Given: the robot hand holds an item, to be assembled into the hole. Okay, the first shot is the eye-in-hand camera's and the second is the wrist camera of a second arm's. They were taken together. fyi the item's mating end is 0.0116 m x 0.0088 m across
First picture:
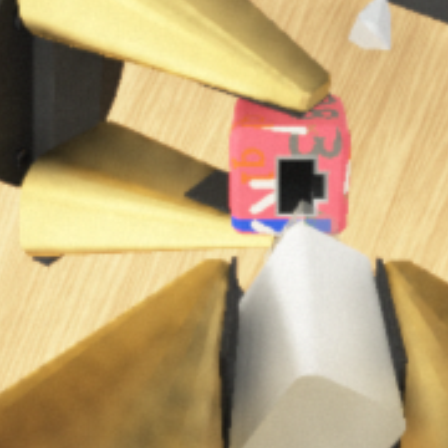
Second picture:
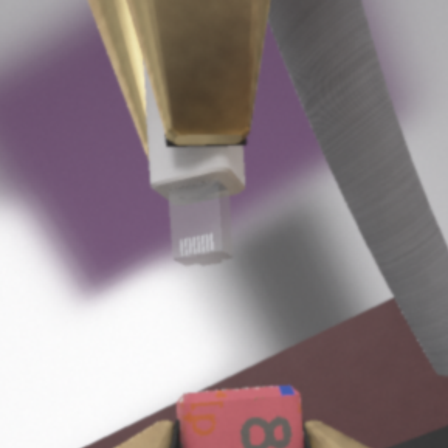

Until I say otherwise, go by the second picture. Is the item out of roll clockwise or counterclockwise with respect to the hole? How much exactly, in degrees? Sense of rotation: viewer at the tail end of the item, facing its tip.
31° clockwise
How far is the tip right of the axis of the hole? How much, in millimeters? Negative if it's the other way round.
-4
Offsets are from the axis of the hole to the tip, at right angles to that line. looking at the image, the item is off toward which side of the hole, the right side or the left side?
the left side
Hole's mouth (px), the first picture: [296, 186]
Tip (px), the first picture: [300, 236]
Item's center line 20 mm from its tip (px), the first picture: [305, 304]
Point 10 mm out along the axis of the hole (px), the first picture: [297, 208]
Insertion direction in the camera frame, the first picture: [0.04, -0.45, 0.89]
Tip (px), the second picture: [203, 259]
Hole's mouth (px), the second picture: [232, 389]
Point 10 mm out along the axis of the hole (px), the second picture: [228, 344]
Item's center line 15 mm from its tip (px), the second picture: [199, 189]
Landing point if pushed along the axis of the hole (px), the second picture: [213, 390]
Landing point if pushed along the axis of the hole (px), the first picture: [297, 167]
